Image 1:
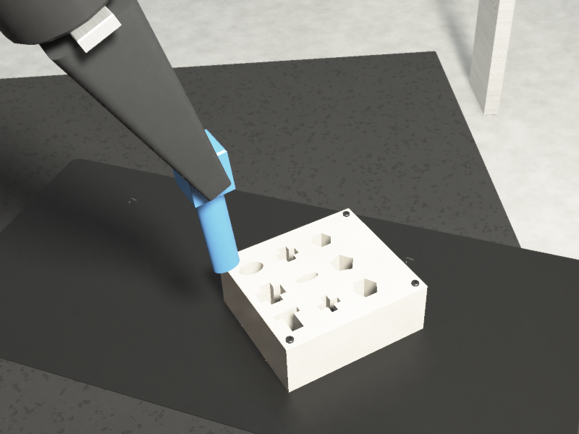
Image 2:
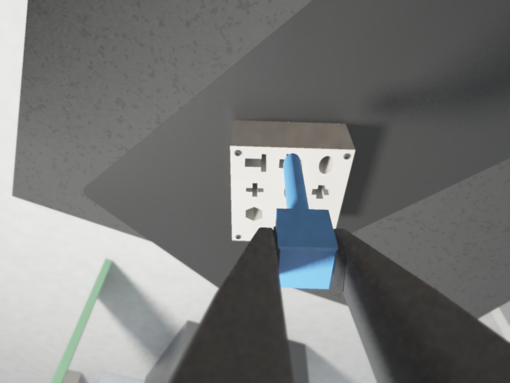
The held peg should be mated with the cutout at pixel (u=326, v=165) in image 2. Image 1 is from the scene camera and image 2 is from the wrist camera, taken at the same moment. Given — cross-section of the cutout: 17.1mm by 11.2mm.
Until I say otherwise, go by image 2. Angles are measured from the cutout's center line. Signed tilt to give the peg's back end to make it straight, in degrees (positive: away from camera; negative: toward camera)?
+6°

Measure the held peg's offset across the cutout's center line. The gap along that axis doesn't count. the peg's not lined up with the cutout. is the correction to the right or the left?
to the right

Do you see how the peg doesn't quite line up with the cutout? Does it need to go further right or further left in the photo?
It needs to go further right.

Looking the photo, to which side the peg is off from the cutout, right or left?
Left

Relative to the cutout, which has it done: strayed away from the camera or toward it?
toward

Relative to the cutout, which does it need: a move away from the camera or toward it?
away

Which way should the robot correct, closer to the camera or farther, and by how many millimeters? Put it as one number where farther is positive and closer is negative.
+37 mm
